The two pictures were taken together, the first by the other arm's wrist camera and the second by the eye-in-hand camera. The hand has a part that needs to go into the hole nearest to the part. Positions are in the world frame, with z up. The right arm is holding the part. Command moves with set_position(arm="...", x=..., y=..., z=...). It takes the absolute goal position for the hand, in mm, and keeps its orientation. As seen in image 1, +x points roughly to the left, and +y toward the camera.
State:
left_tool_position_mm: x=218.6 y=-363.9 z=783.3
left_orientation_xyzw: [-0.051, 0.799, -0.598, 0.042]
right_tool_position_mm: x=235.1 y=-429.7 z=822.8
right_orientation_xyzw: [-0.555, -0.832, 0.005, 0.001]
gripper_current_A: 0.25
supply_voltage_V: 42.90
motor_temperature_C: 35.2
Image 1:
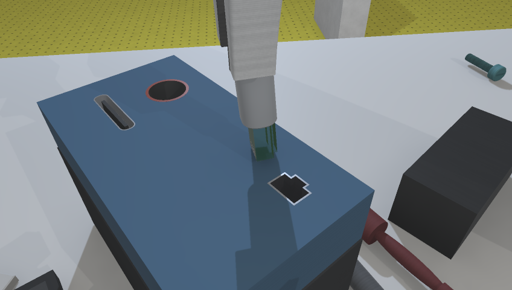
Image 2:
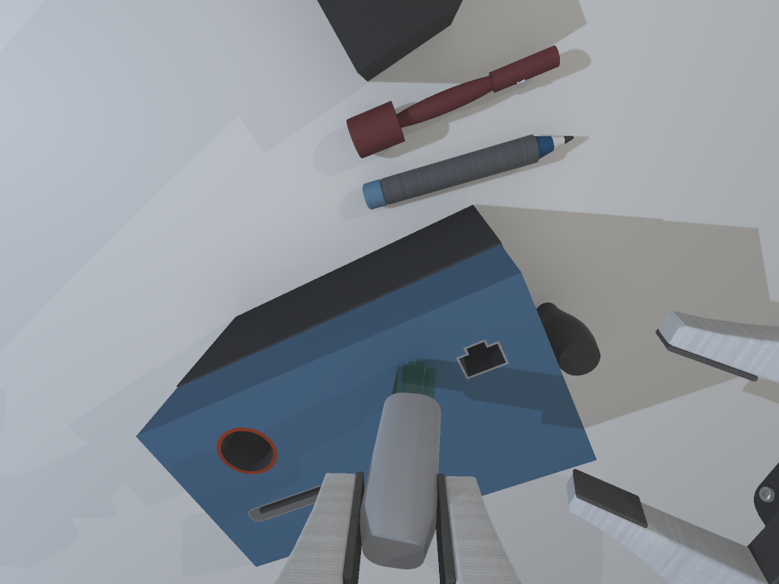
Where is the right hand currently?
x=235.1 y=-429.7 z=822.8
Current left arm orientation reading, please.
[-0.051, 0.799, -0.598, 0.042]
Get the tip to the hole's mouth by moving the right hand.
set_position(arm="right", x=223.0, y=-413.5, z=821.4)
